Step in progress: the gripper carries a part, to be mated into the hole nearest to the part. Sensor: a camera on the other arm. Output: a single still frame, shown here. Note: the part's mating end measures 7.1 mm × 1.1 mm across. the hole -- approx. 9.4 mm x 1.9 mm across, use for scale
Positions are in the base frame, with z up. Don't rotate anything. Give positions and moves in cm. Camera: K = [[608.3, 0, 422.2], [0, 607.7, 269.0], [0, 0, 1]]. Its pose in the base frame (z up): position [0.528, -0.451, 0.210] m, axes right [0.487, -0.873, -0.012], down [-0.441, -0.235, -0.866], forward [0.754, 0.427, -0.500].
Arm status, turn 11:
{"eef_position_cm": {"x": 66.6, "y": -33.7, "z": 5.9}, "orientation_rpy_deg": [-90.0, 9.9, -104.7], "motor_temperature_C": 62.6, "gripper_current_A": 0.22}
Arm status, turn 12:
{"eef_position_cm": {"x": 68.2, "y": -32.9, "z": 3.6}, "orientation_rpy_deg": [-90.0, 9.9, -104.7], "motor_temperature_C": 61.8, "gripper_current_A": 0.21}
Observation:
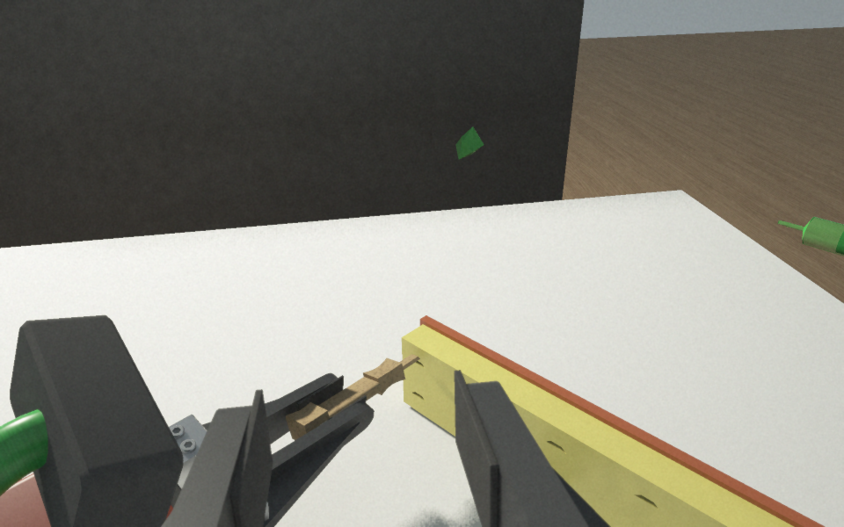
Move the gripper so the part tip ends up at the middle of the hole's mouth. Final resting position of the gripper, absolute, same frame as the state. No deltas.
{"x": 68.3, "y": -33.0, "z": 3.2}

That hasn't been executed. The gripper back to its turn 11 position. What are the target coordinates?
{"x": 66.6, "y": -33.7, "z": 5.9}

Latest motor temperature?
61.8 C
